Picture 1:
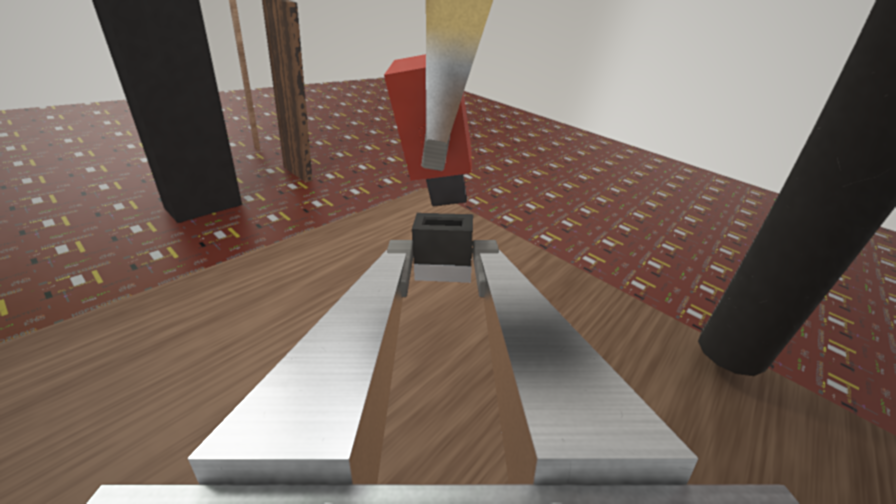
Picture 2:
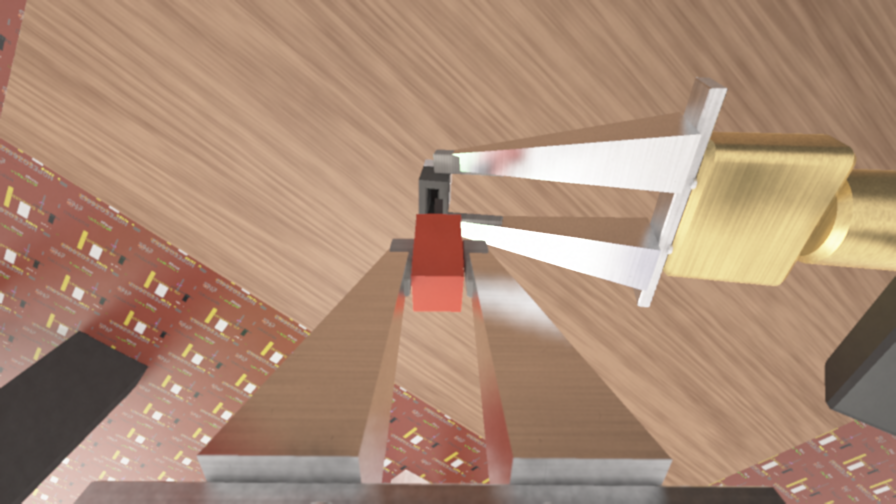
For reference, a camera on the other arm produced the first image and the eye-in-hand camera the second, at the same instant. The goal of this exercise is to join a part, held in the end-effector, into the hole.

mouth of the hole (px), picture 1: (443, 221)
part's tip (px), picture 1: (449, 202)
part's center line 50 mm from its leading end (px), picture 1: (423, 67)
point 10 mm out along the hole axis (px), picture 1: (443, 199)
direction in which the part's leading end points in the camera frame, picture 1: [0.17, 0.78, 0.60]
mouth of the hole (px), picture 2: (432, 203)
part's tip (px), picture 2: (438, 209)
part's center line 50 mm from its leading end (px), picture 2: (437, 291)
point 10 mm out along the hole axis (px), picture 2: (429, 213)
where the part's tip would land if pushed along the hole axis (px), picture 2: (441, 199)
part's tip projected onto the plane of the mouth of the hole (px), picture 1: (449, 226)
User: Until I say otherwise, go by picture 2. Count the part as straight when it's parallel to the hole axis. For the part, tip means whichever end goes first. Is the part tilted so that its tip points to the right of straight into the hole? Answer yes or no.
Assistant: no
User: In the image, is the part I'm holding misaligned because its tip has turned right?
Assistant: No
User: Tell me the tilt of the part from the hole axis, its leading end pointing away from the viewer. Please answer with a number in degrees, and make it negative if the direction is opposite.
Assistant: -8
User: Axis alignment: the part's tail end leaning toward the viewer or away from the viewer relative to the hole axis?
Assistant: away
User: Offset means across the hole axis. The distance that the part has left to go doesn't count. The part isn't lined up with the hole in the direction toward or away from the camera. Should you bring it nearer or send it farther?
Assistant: Farther
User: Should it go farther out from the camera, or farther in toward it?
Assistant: Farther out from the camera, 3.7 mm.
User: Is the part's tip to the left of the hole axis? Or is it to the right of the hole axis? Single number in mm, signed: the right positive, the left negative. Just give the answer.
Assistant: +3.8
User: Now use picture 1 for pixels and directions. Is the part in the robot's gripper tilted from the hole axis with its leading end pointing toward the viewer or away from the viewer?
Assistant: away
